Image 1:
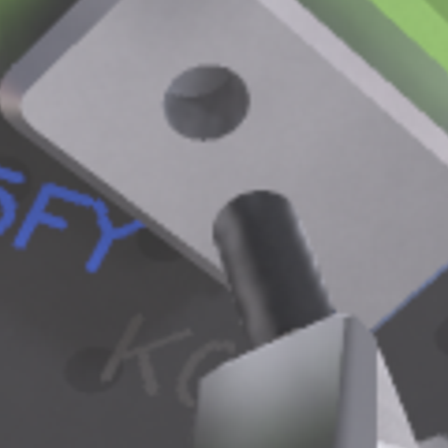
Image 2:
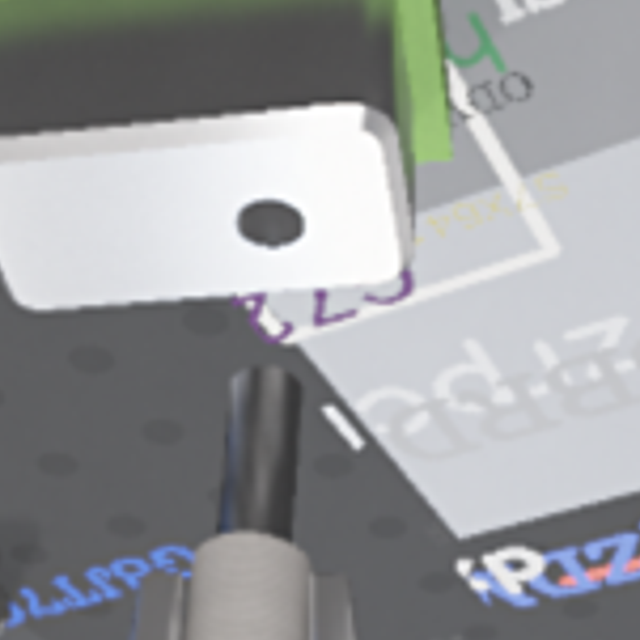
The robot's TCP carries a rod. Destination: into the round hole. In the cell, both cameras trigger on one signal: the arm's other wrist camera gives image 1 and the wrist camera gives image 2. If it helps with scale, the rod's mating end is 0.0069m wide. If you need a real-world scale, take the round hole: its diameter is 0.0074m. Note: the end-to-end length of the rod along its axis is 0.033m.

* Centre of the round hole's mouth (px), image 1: (206, 103)
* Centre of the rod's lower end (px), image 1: (256, 227)
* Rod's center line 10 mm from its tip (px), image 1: (283, 303)
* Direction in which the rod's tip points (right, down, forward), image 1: [-0.29, -0.66, 0.69]
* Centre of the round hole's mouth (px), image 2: (271, 223)
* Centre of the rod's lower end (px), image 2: (266, 388)
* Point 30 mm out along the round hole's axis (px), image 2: (261, 471)
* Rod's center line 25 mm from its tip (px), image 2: (247, 616)
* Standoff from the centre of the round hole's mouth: 19.9 mm
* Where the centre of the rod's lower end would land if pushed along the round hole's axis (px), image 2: (272, 230)
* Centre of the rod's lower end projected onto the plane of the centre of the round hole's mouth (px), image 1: (214, 96)
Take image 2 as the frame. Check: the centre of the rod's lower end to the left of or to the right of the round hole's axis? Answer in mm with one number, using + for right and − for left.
0.2
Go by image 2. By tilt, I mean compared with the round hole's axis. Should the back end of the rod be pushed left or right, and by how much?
Right, 2°
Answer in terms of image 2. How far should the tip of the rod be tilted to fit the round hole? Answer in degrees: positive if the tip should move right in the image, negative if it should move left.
-2°
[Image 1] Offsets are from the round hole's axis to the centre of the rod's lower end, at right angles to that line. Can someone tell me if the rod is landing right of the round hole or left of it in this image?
It's landing right of it.
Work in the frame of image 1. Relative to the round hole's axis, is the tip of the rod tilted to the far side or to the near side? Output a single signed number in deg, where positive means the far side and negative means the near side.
-2
